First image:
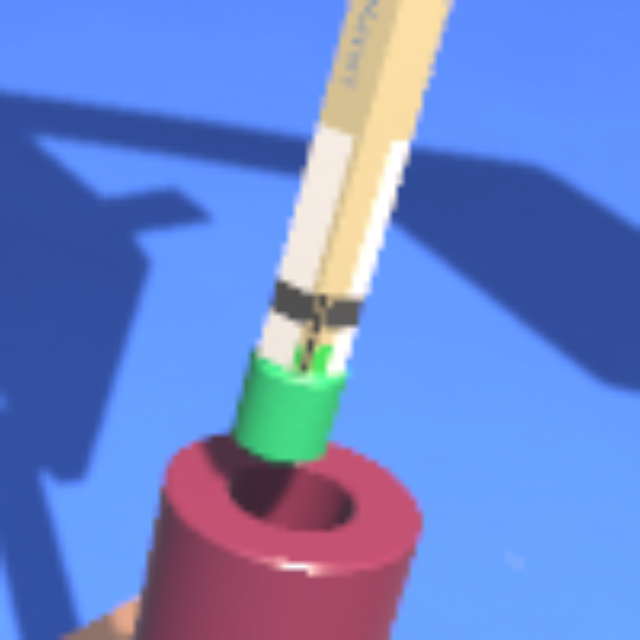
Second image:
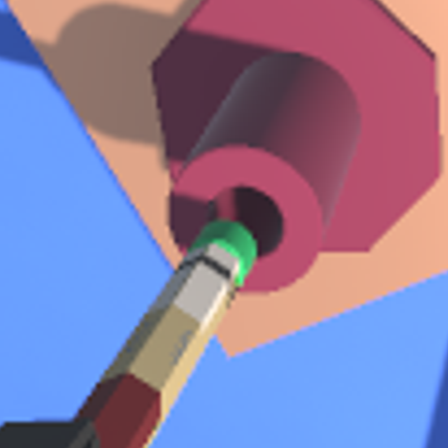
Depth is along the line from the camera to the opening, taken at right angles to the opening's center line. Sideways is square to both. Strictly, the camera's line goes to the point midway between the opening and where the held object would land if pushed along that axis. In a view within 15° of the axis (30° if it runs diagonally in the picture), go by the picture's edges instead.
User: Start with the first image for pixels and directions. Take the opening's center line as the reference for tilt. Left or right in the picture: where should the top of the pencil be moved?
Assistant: Left
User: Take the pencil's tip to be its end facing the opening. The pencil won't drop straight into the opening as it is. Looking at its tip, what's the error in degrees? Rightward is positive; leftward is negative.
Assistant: -2°
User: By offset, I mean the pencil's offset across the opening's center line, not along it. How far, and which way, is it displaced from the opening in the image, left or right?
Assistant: 2.4 mm left
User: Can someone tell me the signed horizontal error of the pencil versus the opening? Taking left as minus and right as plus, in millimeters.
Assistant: -2.4 mm
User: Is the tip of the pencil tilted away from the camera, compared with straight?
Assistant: No
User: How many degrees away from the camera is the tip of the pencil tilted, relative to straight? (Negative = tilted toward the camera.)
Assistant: -3°
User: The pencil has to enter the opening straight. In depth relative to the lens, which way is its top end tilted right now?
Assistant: Away from the lens
